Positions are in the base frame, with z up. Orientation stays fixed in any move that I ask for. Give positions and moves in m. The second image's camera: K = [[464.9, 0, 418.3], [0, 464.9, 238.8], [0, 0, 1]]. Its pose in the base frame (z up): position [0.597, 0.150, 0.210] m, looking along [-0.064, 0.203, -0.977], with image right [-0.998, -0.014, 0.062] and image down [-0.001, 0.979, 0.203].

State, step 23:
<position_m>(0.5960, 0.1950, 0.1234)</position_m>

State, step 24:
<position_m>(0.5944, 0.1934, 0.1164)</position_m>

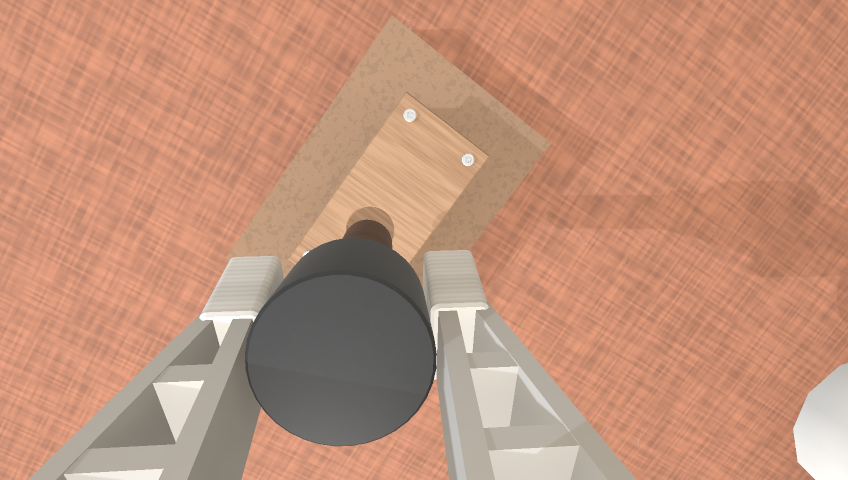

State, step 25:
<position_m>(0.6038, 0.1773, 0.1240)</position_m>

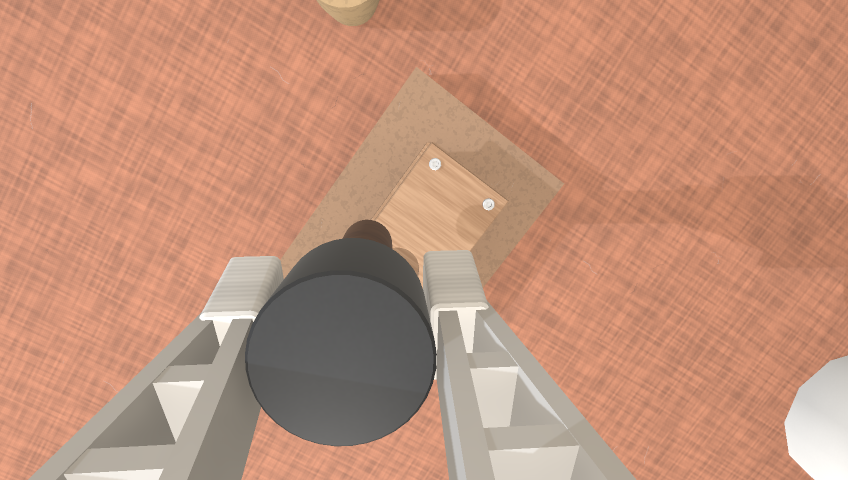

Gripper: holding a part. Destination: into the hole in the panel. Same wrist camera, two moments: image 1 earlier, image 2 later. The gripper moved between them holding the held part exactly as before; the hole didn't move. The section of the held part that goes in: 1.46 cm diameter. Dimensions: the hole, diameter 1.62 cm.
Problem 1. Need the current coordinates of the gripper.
(0.6038, 0.1773, 0.1240)
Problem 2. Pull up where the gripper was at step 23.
(0.5960, 0.1950, 0.1234)
